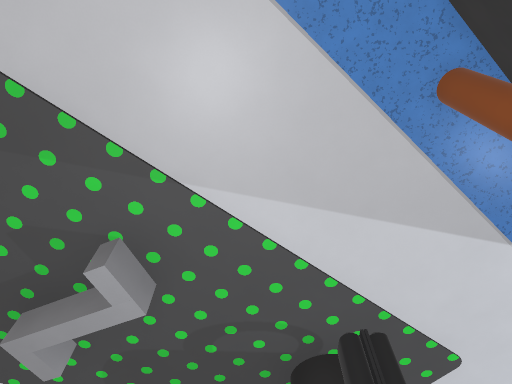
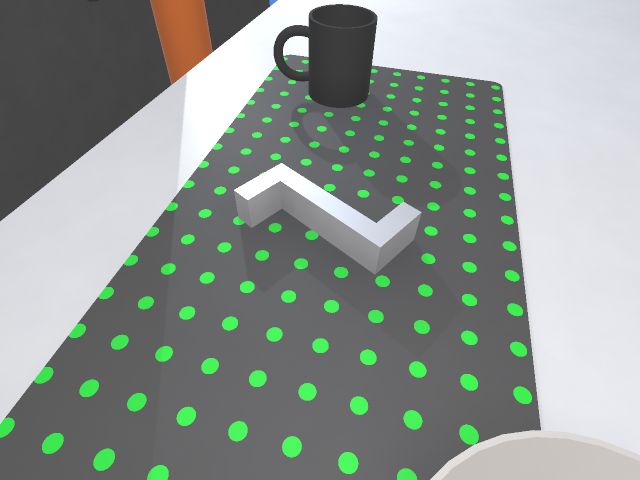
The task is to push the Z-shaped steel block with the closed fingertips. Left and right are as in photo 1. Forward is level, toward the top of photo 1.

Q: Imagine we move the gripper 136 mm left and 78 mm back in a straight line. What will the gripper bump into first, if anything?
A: Nothing
